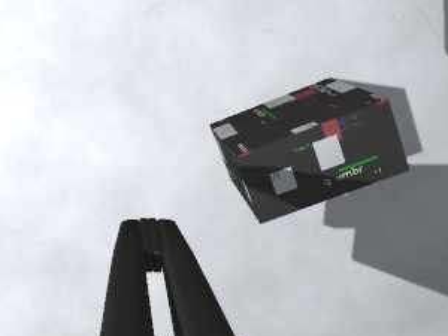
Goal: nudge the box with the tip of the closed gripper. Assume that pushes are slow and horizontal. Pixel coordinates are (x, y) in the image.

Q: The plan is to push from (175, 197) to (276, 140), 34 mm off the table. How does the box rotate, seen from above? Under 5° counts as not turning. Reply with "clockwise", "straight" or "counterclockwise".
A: clockwise
